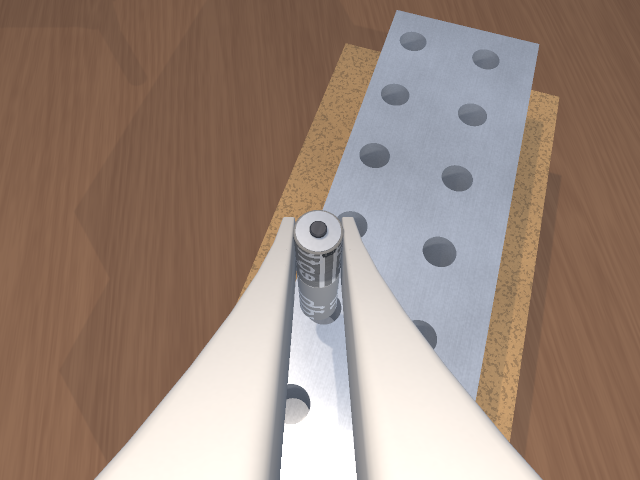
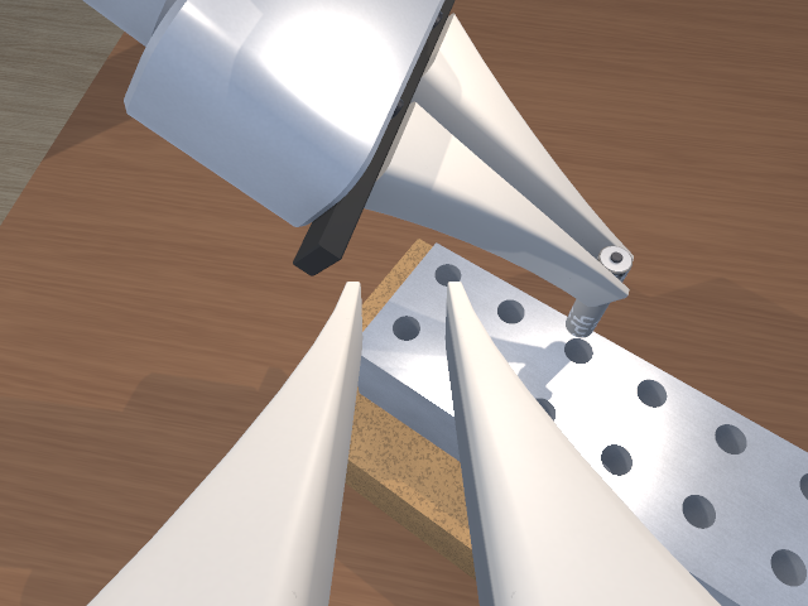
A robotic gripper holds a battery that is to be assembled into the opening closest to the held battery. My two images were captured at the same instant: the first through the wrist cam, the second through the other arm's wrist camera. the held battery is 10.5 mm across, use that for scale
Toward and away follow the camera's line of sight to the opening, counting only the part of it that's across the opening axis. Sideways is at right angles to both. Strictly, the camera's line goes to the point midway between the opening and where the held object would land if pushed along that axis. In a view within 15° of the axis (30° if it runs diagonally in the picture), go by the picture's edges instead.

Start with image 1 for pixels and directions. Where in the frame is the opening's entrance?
(323, 307)
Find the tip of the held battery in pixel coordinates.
(318, 302)
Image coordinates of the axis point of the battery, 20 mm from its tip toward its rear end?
(318, 275)
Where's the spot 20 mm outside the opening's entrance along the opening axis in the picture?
(325, 283)
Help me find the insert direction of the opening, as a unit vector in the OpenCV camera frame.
[-0.02, 0.45, 0.89]
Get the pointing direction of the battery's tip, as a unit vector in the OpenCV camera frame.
[0.00, 0.45, 0.89]
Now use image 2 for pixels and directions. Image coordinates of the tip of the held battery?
(579, 325)
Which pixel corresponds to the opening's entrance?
(578, 350)
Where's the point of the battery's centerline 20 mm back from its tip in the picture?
(594, 298)
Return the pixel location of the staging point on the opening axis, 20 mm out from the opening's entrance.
(592, 328)
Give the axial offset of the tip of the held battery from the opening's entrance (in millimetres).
15.8
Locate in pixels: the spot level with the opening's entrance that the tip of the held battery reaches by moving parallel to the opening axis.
(569, 343)
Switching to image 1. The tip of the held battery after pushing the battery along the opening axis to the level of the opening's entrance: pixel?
(317, 319)
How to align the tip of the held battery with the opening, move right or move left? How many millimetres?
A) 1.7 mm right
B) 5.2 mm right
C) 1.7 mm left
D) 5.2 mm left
A
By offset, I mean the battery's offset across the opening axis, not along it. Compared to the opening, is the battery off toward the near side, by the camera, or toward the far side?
Toward the near side, 4.2 mm.
